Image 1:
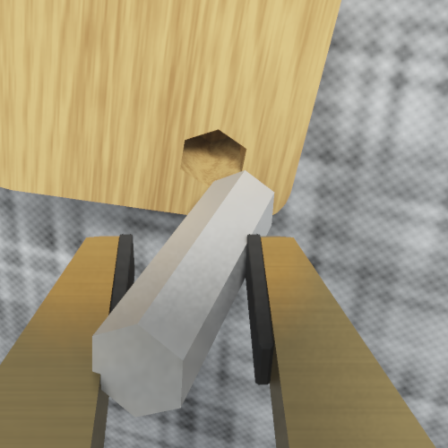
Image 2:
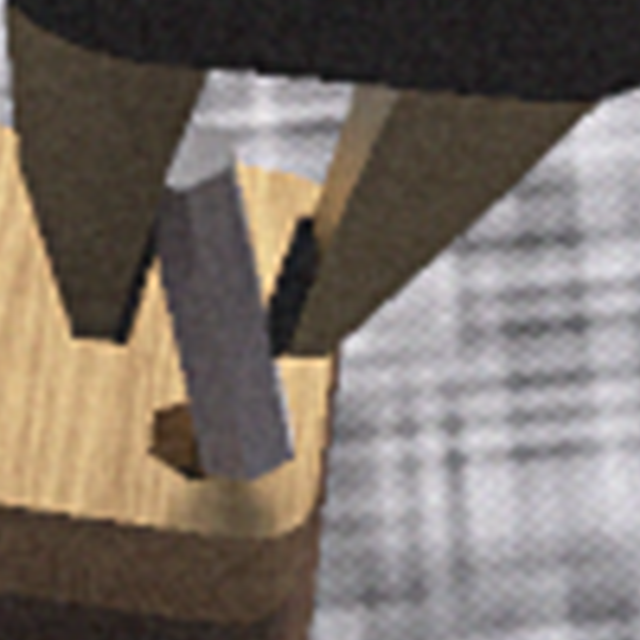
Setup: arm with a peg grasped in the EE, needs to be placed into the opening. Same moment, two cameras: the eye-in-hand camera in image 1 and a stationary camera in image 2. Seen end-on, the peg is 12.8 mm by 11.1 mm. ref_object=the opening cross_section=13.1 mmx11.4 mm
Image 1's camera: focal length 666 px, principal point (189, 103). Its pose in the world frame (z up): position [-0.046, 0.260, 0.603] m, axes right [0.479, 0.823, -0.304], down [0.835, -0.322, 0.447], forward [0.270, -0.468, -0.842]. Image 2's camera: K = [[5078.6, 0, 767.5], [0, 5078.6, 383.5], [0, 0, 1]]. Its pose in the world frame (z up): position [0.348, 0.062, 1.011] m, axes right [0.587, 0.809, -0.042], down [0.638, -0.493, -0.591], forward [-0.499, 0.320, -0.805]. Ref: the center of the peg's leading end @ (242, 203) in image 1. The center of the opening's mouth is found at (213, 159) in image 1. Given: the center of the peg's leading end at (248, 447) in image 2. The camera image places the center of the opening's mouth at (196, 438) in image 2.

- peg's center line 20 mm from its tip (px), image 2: (221, 327)
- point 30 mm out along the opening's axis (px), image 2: (226, 297)

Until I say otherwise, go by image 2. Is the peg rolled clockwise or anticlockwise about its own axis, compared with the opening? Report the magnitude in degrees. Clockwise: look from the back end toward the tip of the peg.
7 degrees anticlockwise

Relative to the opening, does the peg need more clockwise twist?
Yes.

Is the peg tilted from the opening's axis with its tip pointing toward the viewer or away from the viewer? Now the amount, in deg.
10 degrees toward

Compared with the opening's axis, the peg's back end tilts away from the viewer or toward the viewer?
away
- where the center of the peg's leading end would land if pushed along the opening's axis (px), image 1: (242, 182)

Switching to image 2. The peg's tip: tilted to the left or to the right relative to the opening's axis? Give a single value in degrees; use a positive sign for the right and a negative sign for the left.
18

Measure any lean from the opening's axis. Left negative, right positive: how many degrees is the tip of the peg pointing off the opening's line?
18°
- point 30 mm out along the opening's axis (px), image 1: (207, 277)
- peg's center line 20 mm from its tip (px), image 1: (208, 256)

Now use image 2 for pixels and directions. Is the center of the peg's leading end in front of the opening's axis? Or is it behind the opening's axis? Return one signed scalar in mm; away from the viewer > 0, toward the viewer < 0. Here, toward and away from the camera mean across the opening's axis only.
-3.9

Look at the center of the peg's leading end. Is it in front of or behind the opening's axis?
in front
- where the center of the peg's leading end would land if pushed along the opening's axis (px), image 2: (242, 475)
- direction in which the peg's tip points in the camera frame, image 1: [0.33, -0.27, 0.91]

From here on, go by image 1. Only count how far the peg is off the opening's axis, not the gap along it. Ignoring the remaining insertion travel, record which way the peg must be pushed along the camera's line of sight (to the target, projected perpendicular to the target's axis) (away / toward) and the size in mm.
Toward, 5.2 mm
